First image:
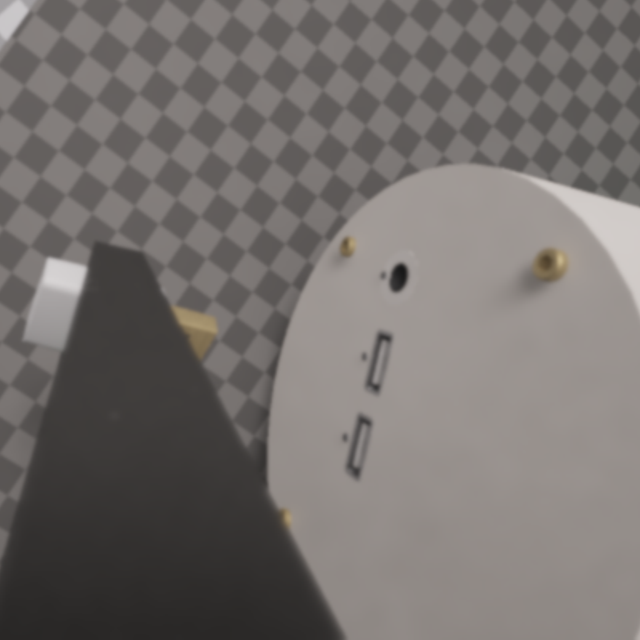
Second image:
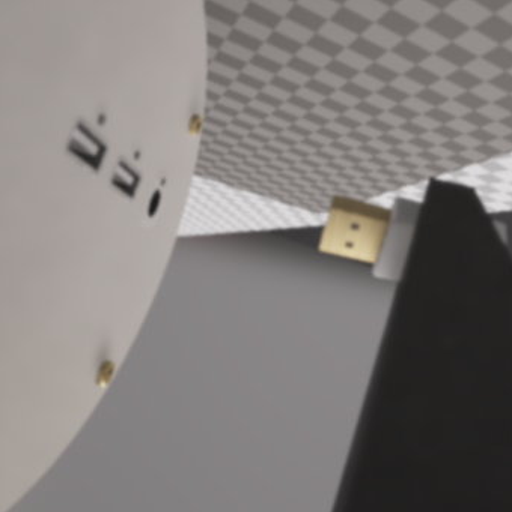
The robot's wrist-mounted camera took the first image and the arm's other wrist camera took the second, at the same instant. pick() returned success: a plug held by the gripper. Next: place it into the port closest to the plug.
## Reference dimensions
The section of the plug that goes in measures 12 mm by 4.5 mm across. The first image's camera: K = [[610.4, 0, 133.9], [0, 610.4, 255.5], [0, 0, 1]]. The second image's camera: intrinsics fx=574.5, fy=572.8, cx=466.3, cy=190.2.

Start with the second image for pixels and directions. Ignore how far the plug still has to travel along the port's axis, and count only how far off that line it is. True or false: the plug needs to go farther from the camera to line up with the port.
True

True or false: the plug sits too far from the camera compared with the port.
False

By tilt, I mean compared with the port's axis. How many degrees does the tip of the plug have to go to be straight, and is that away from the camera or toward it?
3°, away from the camera

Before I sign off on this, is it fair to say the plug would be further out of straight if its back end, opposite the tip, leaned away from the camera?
Yes

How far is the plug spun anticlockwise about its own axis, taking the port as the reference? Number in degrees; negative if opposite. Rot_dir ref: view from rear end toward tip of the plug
-35

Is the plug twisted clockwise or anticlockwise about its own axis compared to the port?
Clockwise

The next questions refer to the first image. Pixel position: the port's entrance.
(378, 362)

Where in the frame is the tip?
(205, 344)

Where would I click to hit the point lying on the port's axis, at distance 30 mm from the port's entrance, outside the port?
(252, 336)

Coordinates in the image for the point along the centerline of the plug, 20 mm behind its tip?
(113, 320)

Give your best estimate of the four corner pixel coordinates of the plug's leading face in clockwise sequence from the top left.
(216, 316), (218, 332), (195, 371), (193, 355)

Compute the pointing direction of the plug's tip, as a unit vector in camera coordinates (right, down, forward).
[0.94, 0.27, 0.19]

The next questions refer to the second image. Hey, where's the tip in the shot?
(325, 221)

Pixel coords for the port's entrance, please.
(126, 179)

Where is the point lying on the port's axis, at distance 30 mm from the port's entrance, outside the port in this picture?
(279, 214)

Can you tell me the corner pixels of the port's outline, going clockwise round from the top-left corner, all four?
(120, 158), (140, 177), (132, 199), (110, 182)

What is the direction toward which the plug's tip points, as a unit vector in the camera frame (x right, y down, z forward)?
[-0.94, -0.25, -0.21]

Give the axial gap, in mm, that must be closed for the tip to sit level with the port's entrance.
39.6 mm

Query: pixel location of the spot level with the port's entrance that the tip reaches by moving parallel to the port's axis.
(120, 175)

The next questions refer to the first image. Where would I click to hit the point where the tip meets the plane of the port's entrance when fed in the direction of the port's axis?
(375, 378)
